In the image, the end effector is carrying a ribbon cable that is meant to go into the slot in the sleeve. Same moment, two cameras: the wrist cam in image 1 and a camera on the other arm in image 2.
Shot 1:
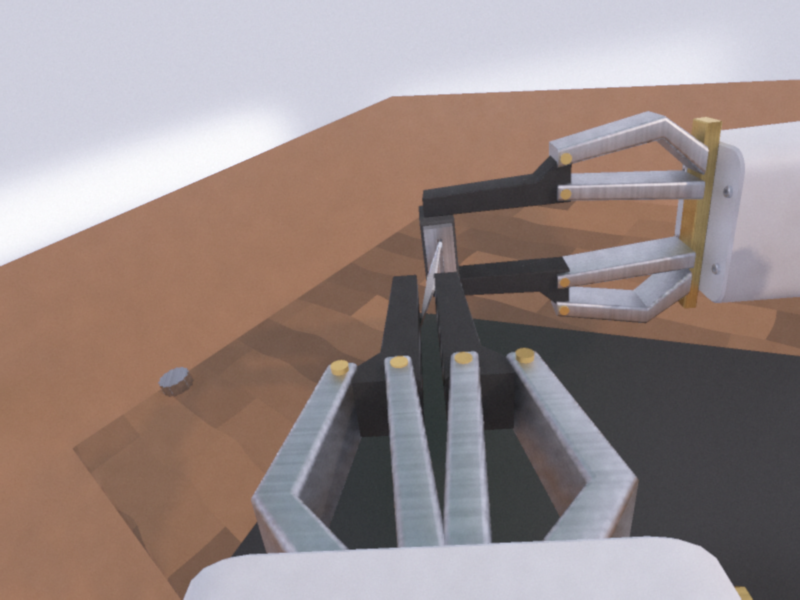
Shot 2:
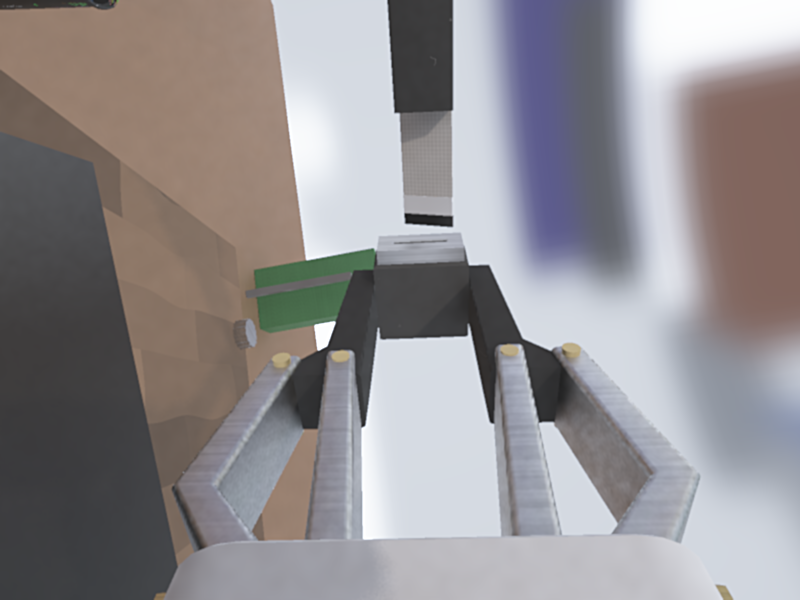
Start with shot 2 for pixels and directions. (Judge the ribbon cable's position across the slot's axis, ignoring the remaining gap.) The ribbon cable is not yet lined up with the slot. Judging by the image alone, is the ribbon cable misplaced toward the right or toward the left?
Toward the right
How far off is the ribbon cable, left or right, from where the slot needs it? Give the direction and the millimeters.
3.1 mm right
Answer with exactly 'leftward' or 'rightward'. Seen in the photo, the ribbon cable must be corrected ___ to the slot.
leftward
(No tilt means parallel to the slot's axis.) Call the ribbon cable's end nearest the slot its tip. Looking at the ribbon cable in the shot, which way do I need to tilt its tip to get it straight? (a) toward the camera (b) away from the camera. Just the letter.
b
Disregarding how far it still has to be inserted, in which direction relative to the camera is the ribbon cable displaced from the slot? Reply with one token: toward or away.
away
